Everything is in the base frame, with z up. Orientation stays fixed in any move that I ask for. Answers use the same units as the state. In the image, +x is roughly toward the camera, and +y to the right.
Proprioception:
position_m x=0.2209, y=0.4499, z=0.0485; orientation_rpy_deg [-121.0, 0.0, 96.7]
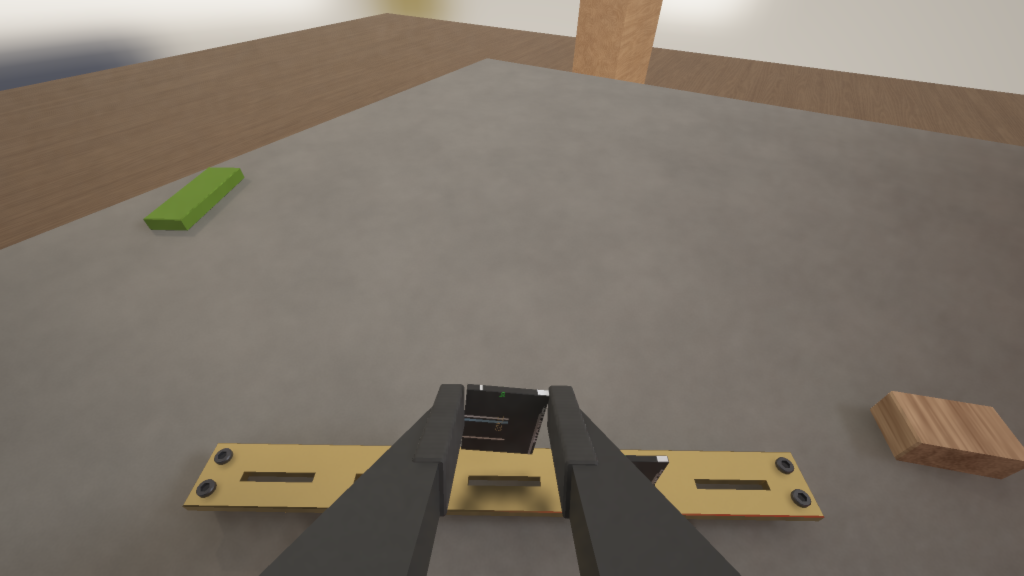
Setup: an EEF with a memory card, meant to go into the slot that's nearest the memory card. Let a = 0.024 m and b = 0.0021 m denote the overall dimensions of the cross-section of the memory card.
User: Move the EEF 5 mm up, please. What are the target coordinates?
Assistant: x=0.2209, y=0.4499, z=0.0535
